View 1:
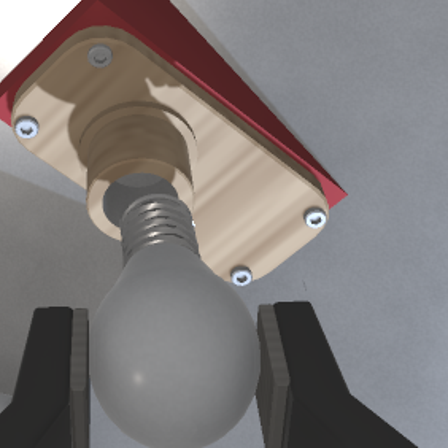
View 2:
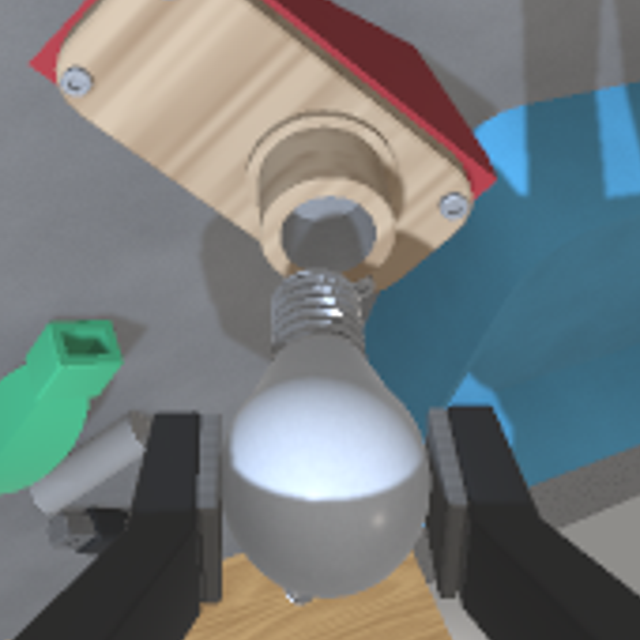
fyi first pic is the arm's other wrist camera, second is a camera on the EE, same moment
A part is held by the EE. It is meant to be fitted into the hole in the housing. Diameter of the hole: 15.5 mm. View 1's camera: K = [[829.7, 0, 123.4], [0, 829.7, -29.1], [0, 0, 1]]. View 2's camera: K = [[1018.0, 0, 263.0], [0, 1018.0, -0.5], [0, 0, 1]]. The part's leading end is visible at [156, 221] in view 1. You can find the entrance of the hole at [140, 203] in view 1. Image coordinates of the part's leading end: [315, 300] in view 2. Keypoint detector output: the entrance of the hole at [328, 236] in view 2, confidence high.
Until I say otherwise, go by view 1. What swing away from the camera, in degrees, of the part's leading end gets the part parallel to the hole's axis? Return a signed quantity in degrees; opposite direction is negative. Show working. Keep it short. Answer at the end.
If it were straight, the part would be seen about 43° from end-on
It's seen about 40° from end-on
Its tail end leans 43 - 40 = 3° closer to the camera, so its leading end points farther from the camera
=> -3
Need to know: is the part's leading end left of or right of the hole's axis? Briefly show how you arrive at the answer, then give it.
Leading end at [156, 221], hole at [140, 203]
Gap along the axis ≈ 9.9 mm
Pushed straight in, it lands at [153, 186]
Its miss has a component of 14.2 px right
Scale that way ≈ 5.01 px/mm
Offset = 14.2 / 5.01 = 2.8 mm
=> right
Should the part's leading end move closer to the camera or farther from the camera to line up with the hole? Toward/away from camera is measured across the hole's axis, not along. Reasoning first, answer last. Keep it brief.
View 1: leading end at [156, 221], hole at [140, 203]
View 2: leading end at [315, 300], hole at [328, 236]
Let g be the gap along the axis, d the offset away from view 1's camera, and s the offset to the right in view 1
s ≈ 2.8 mm
In view 1 it looks 3.4 mm out along the axis: 0.66 g + 0.75 d - 0.01 s = 3.4
In view 2 it looks 9.3 mm out along the axis: 0.63 g - 0.78 d - 0.05 s = 9.3
Solving: g = 9.9 mm, d = -4.1 mm
=> farther
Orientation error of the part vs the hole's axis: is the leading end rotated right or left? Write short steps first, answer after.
Leading end at [156, 221]
30 mm back along its center line: [173, 350]
If it were straight, that would be at [167, 357]
The difference has a component of 6.4 px right
At about 6.45 px/mm, that's 6.4 / 6.45 = 1.0 mm
Its tail end leans asin(1.0 / 30) = 2° that way, so its leading end points left
=> left
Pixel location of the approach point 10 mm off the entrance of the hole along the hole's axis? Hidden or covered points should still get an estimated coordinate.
[142, 239]
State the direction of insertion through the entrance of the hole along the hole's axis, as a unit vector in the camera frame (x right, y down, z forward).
[-0.02, -0.43, 0.90]
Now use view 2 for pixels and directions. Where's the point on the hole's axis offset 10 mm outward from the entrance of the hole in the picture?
[333, 278]
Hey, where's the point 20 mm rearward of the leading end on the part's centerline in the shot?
[320, 408]
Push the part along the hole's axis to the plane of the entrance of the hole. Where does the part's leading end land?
[311, 257]
